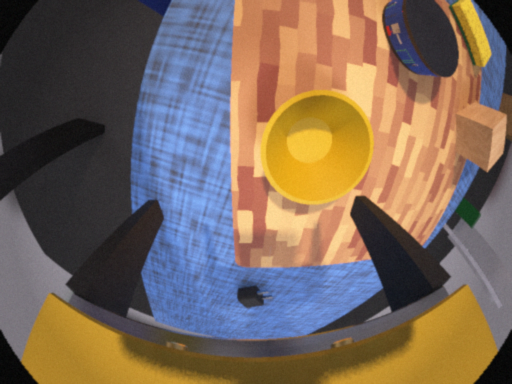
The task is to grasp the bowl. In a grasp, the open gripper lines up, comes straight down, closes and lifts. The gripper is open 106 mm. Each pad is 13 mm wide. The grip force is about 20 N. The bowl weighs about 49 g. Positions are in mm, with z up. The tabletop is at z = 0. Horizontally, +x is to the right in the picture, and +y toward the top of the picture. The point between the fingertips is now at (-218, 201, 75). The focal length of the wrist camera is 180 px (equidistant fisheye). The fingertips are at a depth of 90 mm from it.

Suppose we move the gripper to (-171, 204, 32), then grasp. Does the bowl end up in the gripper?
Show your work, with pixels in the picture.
Open fingertips: (246, 168) and (376, 169)
Their height above the table: 32 mm
Way in: clear.
The fingers overlap it by 3 mm from their tips.
Width at the pads: 83 mm
Once gripped, the pads press on it about 10° from head-on.
Weight: about 49 g
Center of mass: (314, 145), 13 mm horizontally from the middle of where it's gripped
The pads can hold that.
Answer: Yes

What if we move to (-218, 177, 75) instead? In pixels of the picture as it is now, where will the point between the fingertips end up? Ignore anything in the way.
(256, 241)

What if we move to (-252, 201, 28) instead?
(209, 170)

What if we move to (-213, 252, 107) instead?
(279, 104)

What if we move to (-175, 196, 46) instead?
(319, 187)

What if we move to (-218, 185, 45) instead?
(255, 200)

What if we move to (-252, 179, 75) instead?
(198, 237)

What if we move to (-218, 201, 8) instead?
(255, 159)

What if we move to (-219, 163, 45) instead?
(254, 224)
